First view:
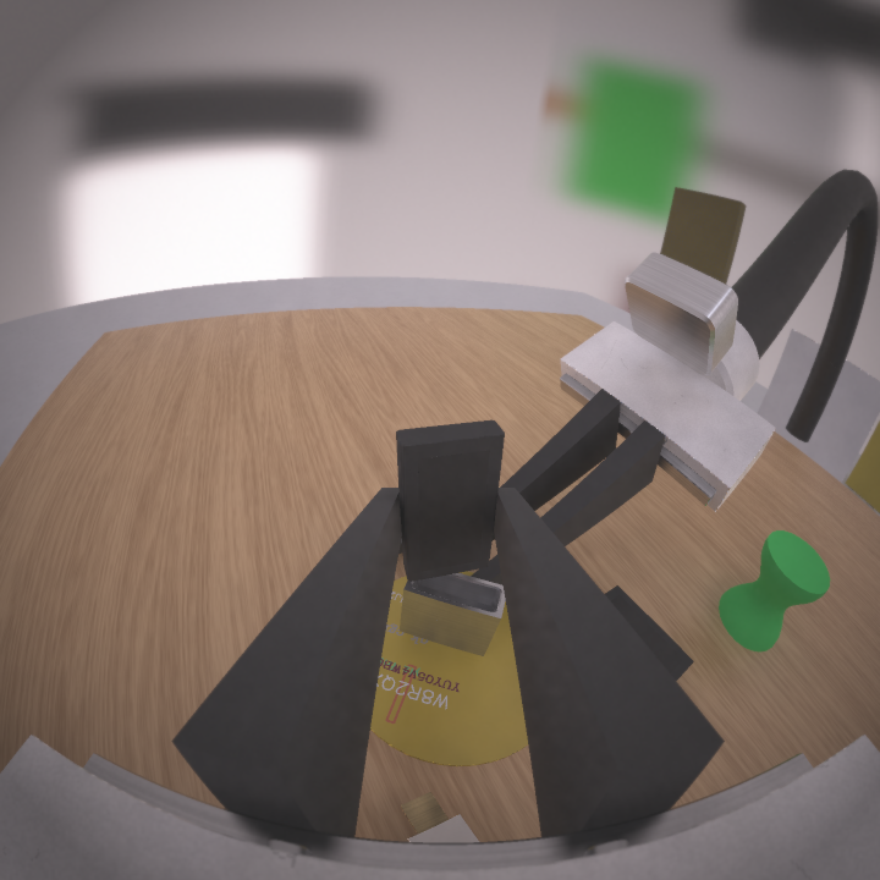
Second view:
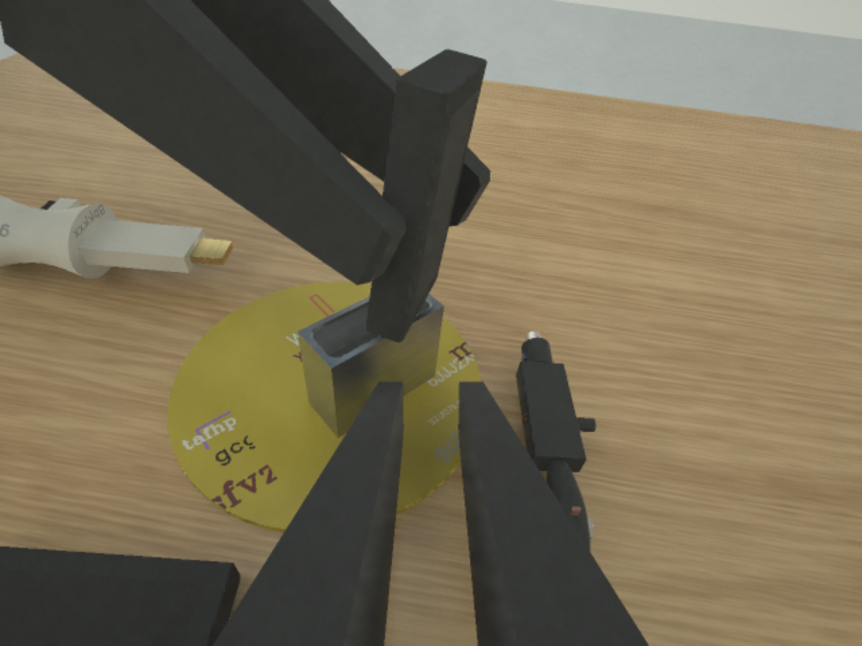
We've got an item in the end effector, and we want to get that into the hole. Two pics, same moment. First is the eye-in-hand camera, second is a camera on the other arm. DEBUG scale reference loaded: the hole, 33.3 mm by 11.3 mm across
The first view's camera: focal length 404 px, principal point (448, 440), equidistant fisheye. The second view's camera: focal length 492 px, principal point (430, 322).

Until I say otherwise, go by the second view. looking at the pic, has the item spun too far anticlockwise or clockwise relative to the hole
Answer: anticlockwise

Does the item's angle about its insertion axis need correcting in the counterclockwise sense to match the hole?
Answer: No.

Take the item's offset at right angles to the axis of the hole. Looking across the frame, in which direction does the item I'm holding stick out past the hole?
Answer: To the right.

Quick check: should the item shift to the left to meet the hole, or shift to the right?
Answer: It should shift to the left.

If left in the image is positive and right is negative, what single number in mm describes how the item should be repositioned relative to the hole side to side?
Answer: +8.1 mm

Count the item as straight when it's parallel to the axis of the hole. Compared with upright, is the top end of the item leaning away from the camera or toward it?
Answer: away

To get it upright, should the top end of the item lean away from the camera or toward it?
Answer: toward

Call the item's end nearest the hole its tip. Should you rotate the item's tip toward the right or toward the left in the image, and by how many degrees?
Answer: Toward the right, 6°

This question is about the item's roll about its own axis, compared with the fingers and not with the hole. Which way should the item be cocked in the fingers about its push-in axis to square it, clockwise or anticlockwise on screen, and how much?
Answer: clockwise, 15°

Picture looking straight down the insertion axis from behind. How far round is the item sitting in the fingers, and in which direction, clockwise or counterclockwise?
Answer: 15° counterclockwise
